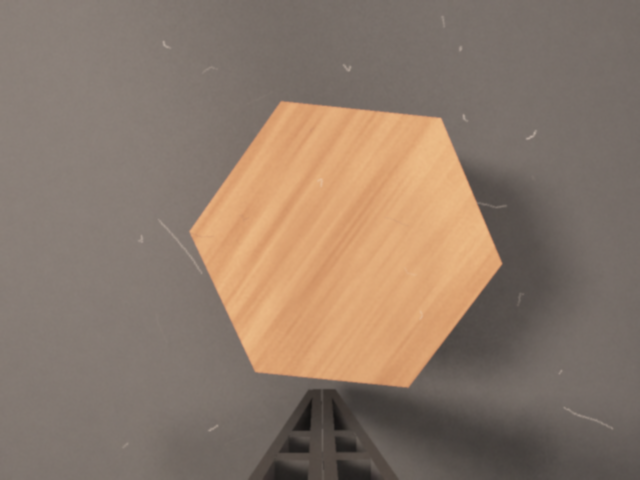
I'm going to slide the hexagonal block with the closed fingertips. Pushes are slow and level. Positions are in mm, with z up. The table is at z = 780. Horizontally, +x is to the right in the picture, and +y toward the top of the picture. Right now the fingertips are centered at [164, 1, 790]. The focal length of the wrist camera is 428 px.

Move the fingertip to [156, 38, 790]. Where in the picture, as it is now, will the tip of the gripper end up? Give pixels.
[295, 277]

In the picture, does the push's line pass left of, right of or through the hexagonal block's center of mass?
Left of it

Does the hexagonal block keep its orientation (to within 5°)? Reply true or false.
false
